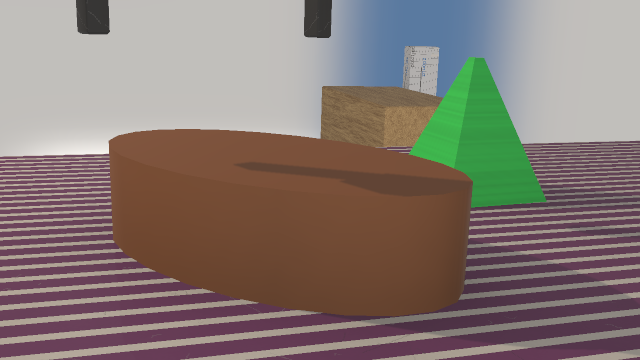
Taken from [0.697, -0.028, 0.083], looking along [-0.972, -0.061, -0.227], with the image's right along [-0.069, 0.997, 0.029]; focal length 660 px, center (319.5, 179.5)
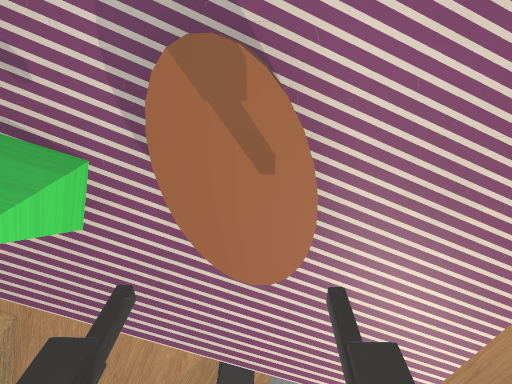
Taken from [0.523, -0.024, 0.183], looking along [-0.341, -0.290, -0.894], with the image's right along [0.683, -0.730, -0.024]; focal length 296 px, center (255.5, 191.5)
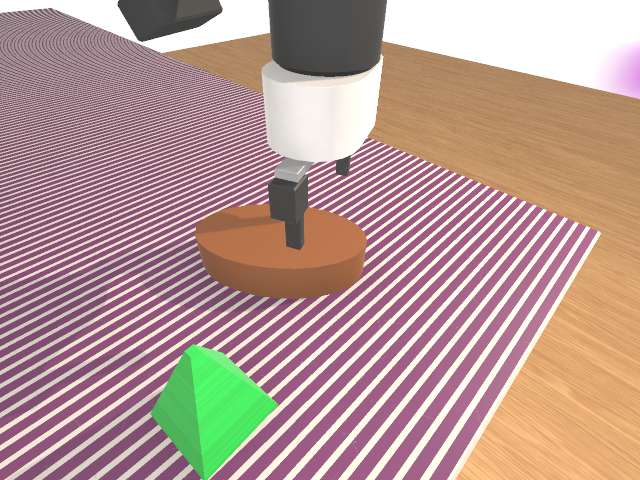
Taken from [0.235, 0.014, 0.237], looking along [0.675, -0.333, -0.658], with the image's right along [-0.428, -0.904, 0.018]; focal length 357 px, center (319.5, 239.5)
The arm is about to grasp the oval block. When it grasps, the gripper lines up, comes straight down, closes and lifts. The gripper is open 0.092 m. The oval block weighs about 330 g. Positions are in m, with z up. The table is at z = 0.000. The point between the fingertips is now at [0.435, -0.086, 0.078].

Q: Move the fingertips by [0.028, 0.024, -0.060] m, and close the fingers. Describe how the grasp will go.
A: It's held firmly, and lifts cleanly.

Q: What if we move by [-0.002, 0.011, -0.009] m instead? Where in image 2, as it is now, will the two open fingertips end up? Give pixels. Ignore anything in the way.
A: [121, 269] and [306, 270]

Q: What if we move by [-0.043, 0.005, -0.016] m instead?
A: [99, 306] and [258, 308]

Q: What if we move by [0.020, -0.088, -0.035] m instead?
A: [287, 304] and [430, 306]

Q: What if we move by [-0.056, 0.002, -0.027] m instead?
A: [100, 304] and [246, 306]

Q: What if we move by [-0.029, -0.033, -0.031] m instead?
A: [172, 306] and [315, 307]

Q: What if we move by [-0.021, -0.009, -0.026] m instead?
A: [145, 285] and [300, 287]

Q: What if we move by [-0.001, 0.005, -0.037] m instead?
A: [151, 242] and [307, 243]
